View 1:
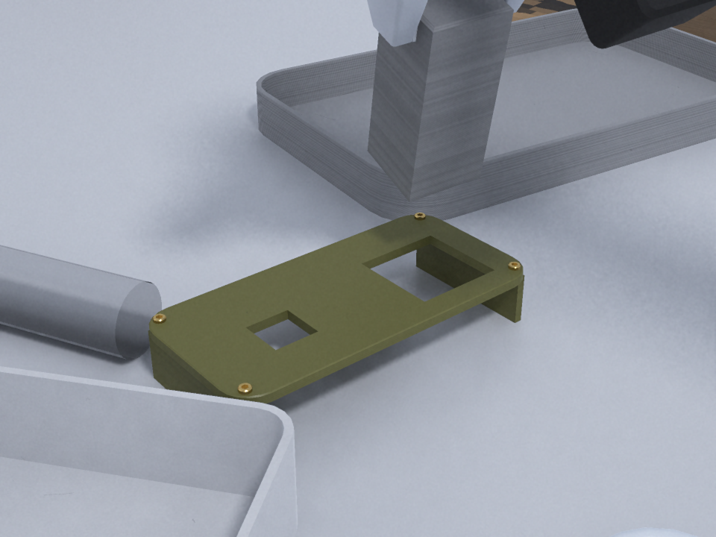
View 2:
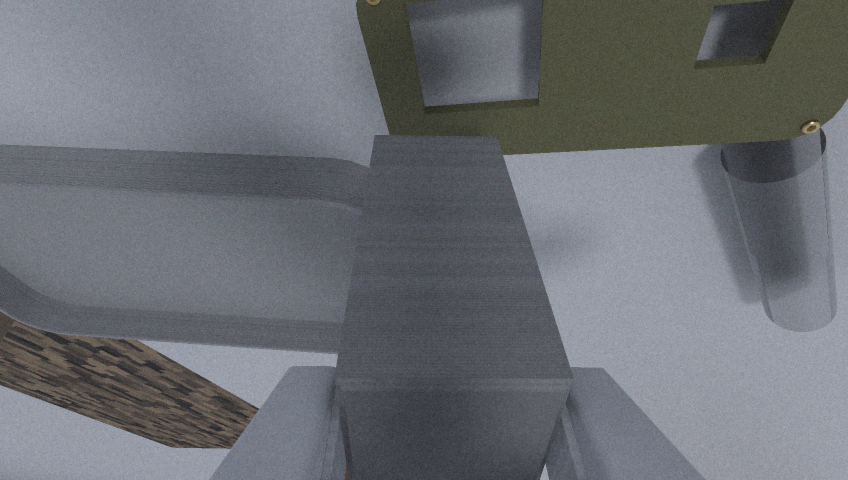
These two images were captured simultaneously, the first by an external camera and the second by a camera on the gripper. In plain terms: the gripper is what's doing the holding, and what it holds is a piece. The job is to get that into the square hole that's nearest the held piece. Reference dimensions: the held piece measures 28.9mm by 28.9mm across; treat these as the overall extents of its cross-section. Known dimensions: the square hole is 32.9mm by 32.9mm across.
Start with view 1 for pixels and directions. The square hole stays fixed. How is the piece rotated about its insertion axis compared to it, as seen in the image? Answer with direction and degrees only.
clockwise 10 degrees
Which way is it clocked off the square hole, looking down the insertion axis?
Clockwise
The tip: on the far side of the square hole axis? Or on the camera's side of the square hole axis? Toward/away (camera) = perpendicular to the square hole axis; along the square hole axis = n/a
Far side
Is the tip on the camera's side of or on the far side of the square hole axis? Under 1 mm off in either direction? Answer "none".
Far side
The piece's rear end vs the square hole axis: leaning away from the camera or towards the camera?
Towards
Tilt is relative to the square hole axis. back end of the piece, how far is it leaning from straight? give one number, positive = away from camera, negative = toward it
-17°
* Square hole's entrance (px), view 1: [427, 266]
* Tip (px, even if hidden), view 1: [423, 166]
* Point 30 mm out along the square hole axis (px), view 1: [430, 189]
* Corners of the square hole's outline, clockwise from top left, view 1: [361, 263], [430, 235], [494, 270], [424, 301]
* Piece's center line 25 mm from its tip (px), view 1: [431, 110]
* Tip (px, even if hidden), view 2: [433, 186]
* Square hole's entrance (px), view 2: [476, 59]
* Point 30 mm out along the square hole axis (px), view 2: [473, 137]
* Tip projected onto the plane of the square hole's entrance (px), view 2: [441, 111]
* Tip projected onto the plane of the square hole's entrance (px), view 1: [420, 240]
